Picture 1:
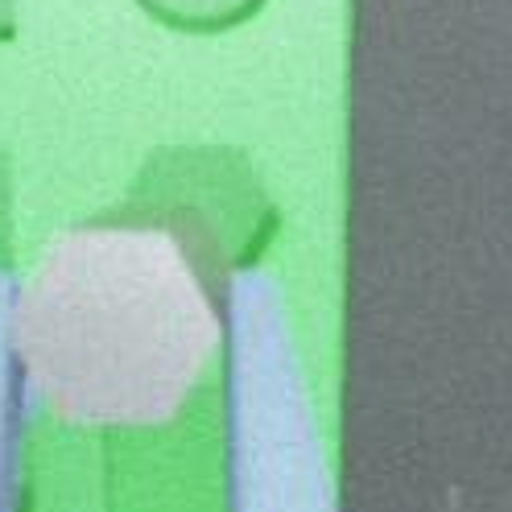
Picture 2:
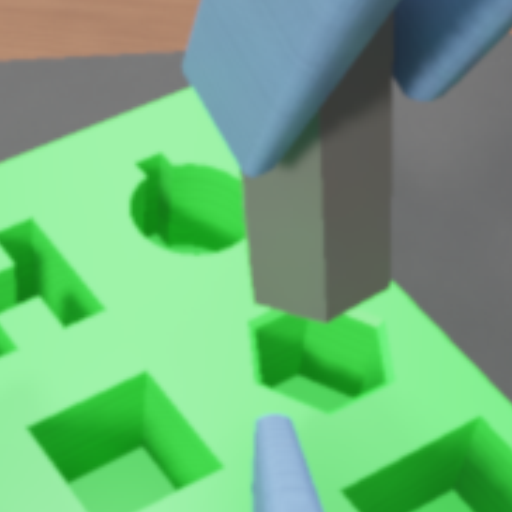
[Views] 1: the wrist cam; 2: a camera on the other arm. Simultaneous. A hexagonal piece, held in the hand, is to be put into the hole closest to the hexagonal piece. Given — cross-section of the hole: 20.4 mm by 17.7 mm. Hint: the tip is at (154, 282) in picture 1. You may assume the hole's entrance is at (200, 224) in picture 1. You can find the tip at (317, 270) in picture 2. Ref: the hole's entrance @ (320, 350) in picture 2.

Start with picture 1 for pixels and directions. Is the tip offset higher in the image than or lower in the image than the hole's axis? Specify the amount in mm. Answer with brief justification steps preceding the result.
Tip at (154, 282), hole at (200, 224)
Gap along the axis ≈ 20.9 mm
Pushed straight in, it lands at (157, 237)
Its miss has a component of 13.5 px down in the image
Scale that way ≈ 8.03 px/mm
Offset = 13.5 / 8.03 = 1.7 mm
Answer: Lower, 1.7 mm
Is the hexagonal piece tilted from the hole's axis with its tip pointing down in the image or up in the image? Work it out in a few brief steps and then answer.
Tip at (154, 282)
30 mm back along its center line: (124, 313)
If it were straight, that would be at (150, 362)
The difference has a component of 47.7 px up in the image
At about 9.99 px/mm, that's 47.7 / 9.99 = 4.8 mm
Its back end leans asin(4.8 / 30) = 9° that way, so its tip points down in the image
Answer: Down
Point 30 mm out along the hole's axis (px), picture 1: (202, 288)
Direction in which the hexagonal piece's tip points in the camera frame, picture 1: [0.08, -0.13, 0.99]
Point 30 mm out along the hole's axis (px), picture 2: (352, 194)
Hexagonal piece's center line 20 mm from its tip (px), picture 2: (312, 141)
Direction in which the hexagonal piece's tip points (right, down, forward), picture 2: [0.12, 0.65, 0.75]
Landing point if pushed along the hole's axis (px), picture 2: (297, 374)
